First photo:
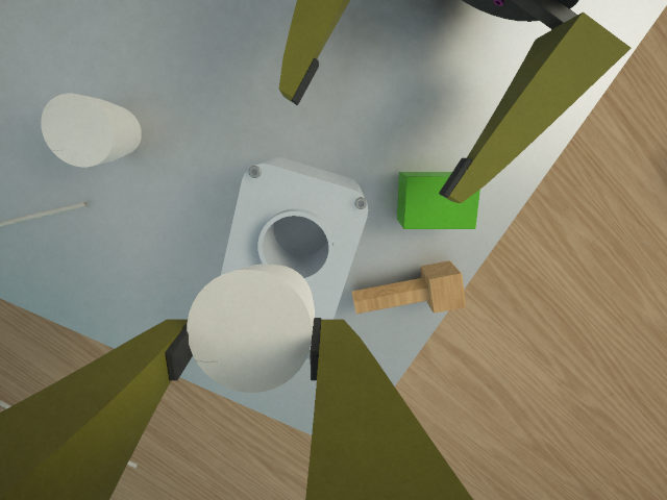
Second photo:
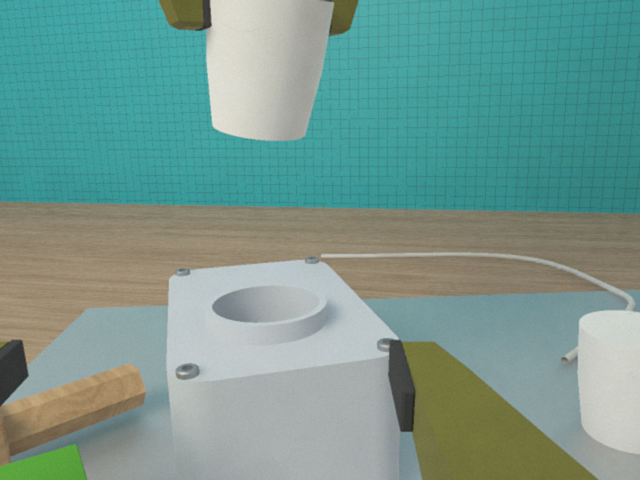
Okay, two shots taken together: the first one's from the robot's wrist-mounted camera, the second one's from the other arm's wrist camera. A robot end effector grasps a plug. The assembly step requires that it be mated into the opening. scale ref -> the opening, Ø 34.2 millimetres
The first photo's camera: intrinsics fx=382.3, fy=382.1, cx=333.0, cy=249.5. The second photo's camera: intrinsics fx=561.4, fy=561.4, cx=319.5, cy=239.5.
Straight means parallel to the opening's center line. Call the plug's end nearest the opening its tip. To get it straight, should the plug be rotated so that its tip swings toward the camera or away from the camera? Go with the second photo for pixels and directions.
Toward the camera
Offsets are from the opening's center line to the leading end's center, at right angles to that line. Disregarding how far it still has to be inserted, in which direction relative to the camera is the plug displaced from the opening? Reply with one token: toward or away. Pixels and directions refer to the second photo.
away
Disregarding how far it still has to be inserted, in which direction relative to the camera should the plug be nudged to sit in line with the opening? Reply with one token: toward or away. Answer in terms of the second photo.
toward
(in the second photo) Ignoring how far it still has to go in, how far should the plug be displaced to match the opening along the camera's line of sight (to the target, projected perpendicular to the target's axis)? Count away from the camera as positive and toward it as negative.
-5 mm
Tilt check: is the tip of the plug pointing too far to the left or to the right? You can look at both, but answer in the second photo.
left
